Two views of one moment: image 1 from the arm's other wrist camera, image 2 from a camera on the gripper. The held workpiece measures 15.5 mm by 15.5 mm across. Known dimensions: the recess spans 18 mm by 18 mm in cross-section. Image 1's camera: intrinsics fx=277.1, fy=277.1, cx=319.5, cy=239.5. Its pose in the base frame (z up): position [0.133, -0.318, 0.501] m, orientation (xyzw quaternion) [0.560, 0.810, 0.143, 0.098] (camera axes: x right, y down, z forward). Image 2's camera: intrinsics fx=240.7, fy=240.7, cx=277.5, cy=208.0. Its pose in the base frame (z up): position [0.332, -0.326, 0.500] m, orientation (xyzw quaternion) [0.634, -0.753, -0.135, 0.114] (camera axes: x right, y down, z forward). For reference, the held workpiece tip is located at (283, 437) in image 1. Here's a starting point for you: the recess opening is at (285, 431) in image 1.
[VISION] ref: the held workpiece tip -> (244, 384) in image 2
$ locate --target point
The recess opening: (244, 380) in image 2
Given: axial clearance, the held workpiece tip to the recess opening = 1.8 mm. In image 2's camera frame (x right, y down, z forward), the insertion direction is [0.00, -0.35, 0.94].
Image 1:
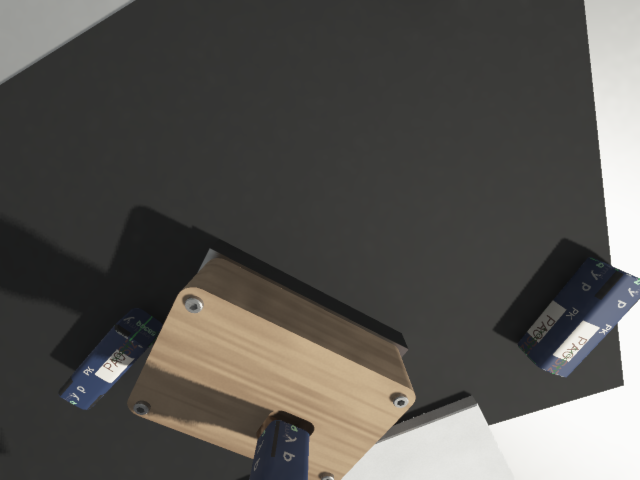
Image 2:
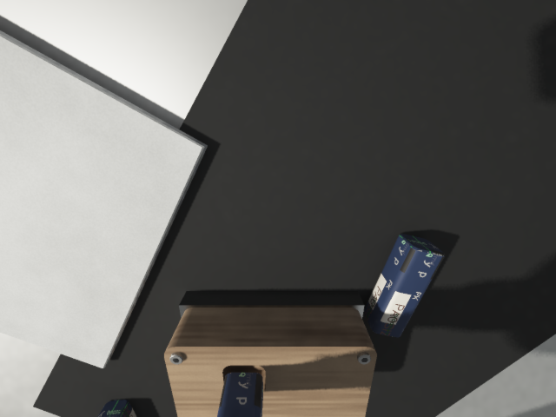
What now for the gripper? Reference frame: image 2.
It's lined up and straight, so push it straight in.
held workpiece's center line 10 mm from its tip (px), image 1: (279, 468)
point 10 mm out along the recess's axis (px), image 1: (281, 461)
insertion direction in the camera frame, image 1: [0.00, -0.34, 0.94]
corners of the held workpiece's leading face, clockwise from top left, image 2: (226, 372), (261, 372), (261, 395), (229, 395)
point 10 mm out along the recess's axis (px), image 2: (241, 406)
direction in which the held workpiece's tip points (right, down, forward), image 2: [0.00, -0.34, 0.94]
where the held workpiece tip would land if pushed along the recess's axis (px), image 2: (245, 379)
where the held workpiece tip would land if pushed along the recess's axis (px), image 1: (284, 432)
